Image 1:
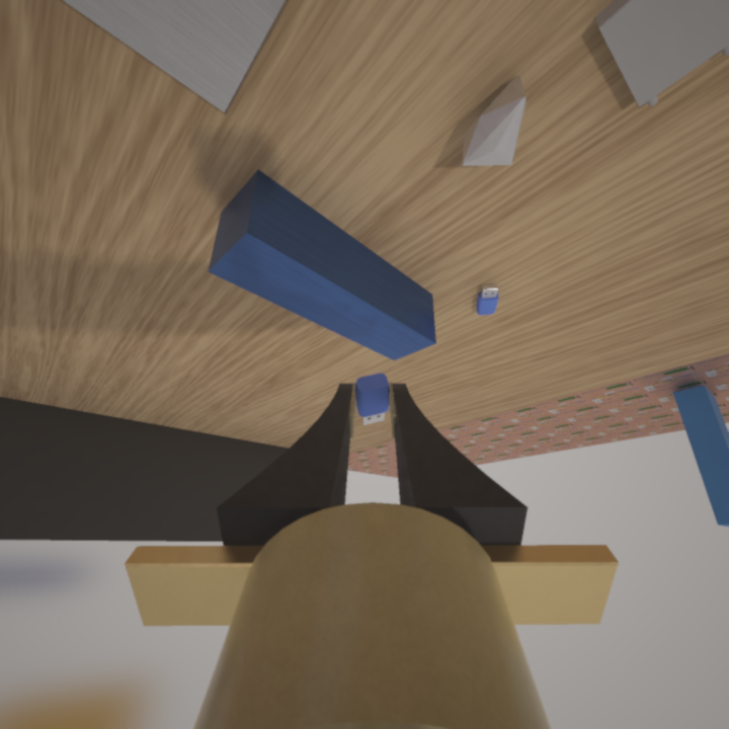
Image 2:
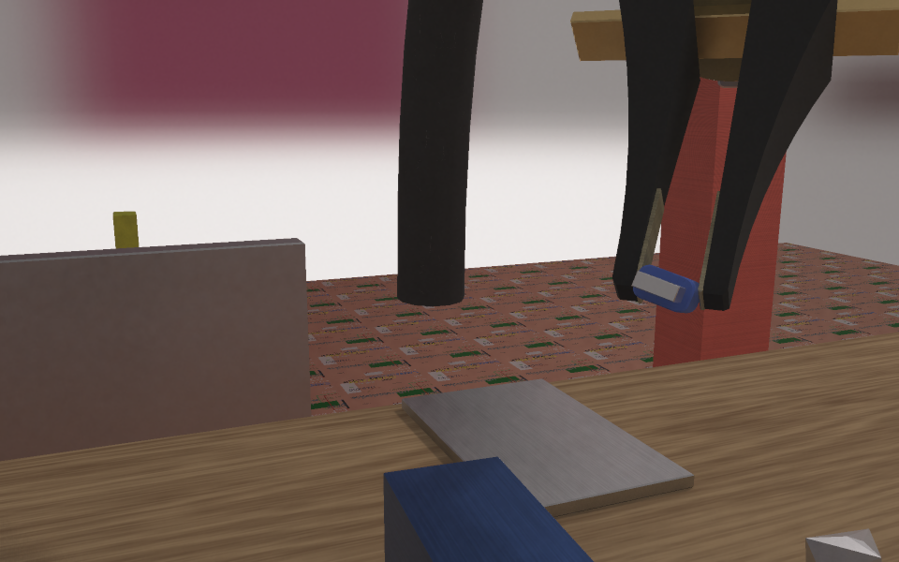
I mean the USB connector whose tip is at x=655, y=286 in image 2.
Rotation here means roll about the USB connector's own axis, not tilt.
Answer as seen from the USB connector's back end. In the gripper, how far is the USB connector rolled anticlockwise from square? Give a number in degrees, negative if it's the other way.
15

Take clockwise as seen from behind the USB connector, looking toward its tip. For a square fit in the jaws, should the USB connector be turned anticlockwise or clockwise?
Clockwise

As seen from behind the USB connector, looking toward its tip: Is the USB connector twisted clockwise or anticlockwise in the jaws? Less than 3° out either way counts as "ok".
Anticlockwise

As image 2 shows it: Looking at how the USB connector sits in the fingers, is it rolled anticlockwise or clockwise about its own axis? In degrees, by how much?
15° clockwise
